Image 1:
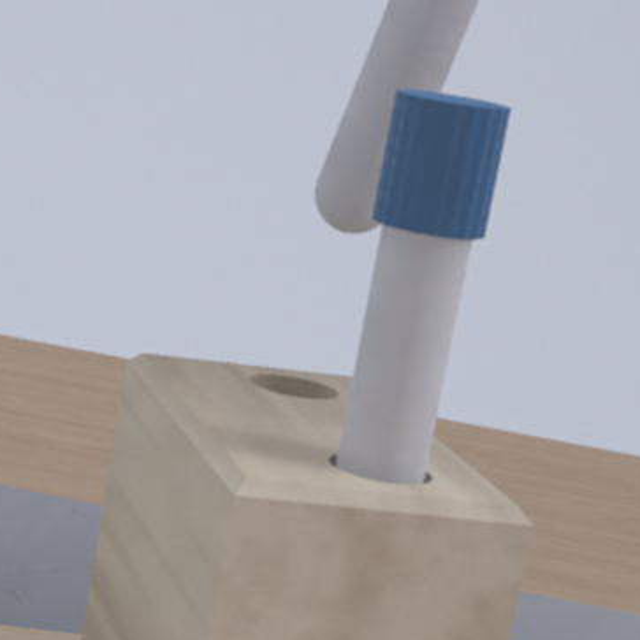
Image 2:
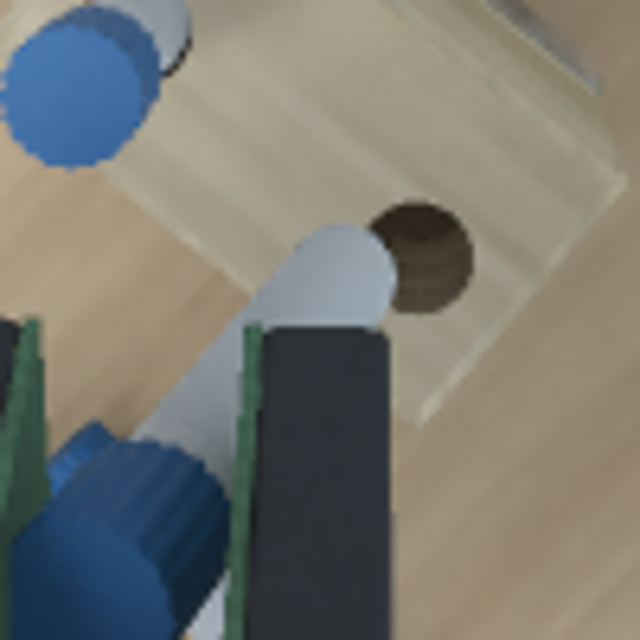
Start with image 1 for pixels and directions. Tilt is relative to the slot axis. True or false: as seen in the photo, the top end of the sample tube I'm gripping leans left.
False

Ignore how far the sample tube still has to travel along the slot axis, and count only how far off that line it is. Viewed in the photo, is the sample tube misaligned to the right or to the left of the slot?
Right

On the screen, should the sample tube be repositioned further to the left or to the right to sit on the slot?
It should be repositioned further to the left.

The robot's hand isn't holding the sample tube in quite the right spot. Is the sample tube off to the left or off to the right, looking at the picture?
It's off to the right.

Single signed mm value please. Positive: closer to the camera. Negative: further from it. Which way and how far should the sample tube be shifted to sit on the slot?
-6.3

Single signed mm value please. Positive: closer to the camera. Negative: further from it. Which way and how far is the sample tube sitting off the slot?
6.3

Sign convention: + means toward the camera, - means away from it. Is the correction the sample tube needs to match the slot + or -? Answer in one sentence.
The correction is -.

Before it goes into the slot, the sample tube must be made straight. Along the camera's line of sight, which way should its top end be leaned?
Away from the camera

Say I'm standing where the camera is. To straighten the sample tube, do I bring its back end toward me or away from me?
Away
